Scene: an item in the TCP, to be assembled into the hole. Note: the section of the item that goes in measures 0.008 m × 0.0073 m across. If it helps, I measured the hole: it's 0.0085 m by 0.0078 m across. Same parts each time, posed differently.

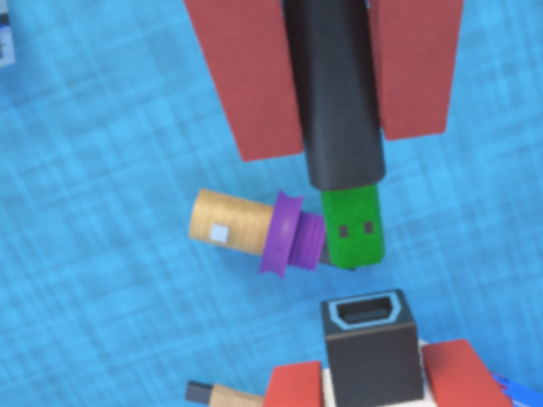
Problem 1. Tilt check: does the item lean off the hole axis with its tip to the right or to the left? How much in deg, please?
0°
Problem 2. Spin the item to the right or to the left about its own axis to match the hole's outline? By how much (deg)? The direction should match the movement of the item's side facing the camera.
0°
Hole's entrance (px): (365, 310)
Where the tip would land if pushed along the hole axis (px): (365, 310)

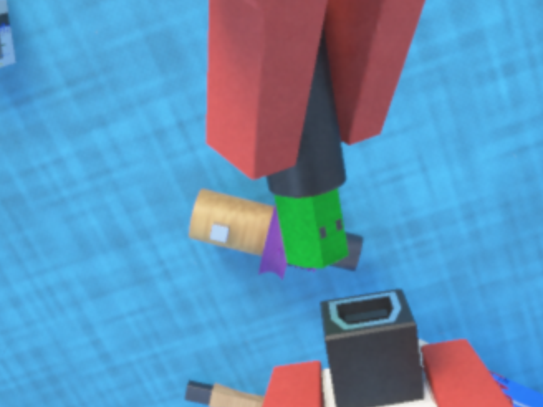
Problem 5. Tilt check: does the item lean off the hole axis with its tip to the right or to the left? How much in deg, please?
Right, 1°
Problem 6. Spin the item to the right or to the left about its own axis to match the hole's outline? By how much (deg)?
Left, 41°
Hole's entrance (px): (365, 310)
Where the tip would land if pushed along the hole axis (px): (325, 289)

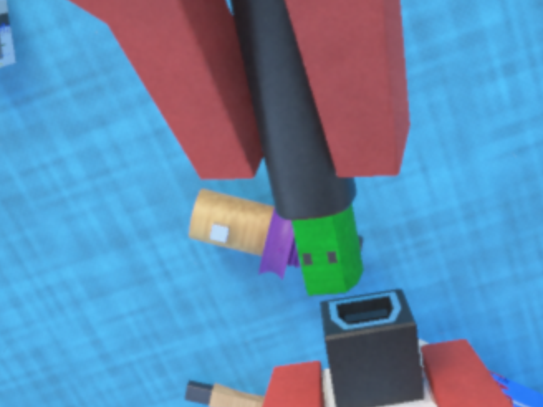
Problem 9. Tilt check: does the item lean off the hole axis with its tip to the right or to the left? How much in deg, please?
Right, 2°
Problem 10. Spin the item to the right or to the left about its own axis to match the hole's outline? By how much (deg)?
Right, 17°
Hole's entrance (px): (365, 310)
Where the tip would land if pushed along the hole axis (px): (338, 319)

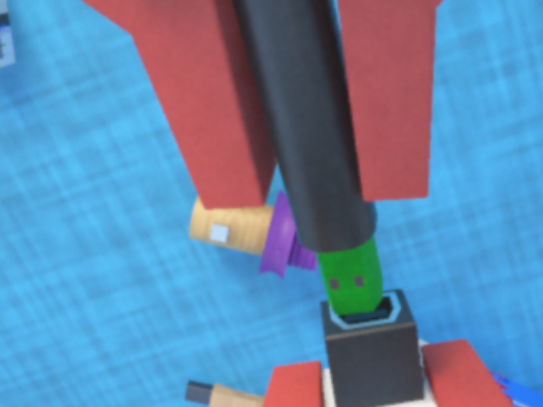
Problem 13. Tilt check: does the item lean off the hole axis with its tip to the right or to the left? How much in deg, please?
Right, 4°
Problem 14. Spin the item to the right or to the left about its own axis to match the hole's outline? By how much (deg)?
Right, 12°
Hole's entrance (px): (365, 310)
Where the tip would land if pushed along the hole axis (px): (358, 315)

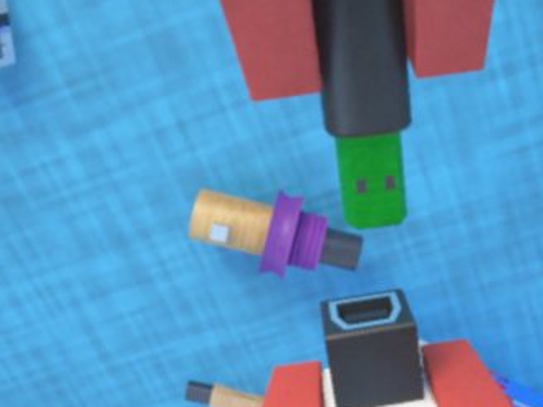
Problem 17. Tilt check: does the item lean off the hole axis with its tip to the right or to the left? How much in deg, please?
Left, 1°
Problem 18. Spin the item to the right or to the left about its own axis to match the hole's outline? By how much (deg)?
0°
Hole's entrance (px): (365, 310)
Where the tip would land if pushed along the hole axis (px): (390, 334)

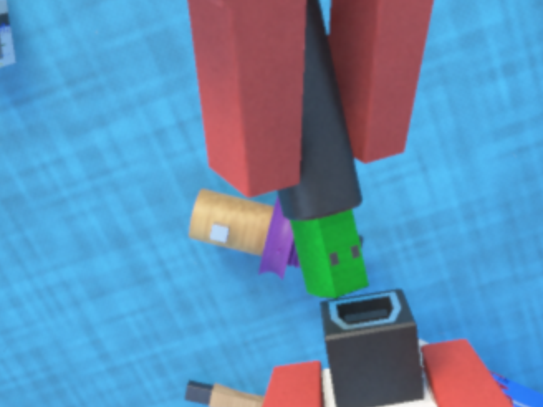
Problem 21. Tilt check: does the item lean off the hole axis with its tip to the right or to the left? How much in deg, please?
Right, 4°
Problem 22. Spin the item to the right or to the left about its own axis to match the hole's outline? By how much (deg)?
Left, 25°
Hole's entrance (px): (365, 310)
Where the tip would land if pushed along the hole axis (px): (344, 312)

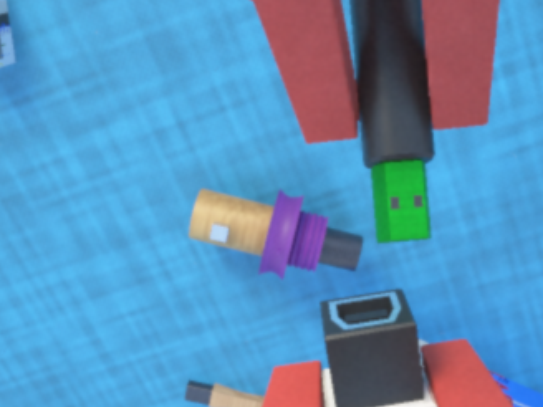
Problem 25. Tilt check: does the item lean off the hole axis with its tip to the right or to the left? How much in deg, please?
Left, 2°
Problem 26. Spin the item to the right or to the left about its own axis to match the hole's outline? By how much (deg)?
Left, 2°
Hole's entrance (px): (365, 310)
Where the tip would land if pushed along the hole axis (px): (410, 287)

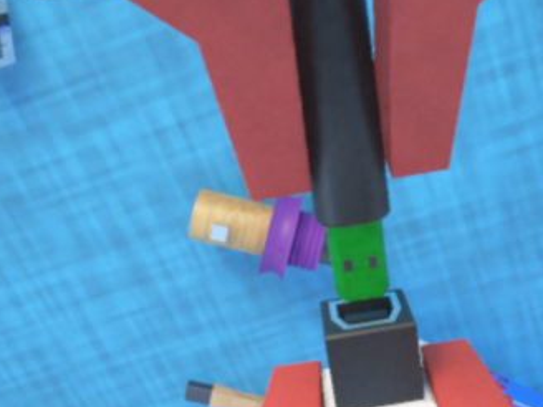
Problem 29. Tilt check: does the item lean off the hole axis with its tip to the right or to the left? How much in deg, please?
0°
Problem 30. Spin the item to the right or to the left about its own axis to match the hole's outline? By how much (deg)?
0°
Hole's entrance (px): (365, 310)
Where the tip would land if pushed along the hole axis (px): (365, 310)
